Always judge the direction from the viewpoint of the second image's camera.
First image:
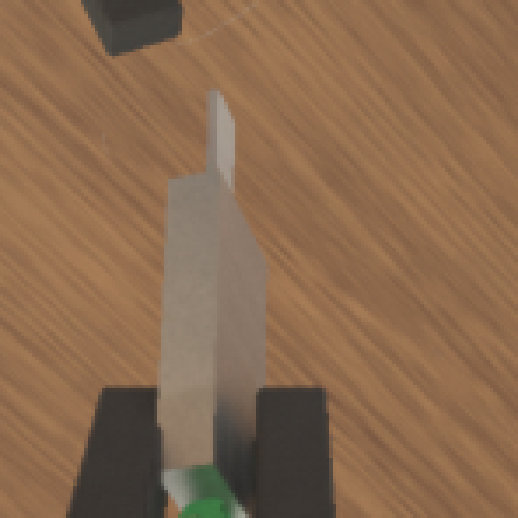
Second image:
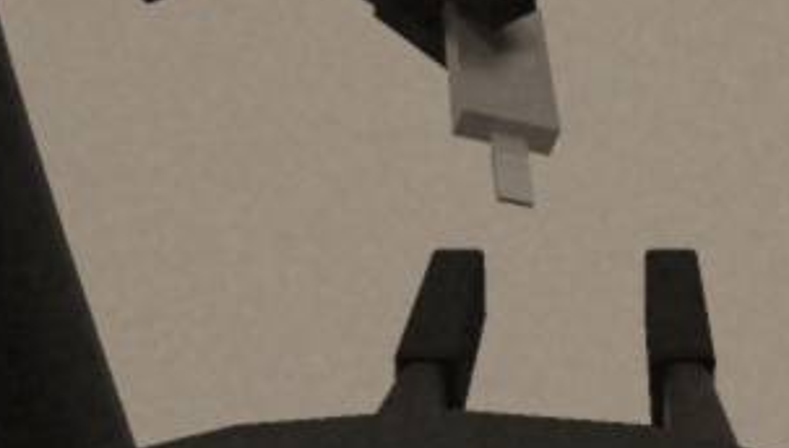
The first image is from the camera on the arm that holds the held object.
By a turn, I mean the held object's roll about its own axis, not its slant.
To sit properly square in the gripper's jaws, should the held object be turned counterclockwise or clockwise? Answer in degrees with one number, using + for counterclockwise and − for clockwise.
+16
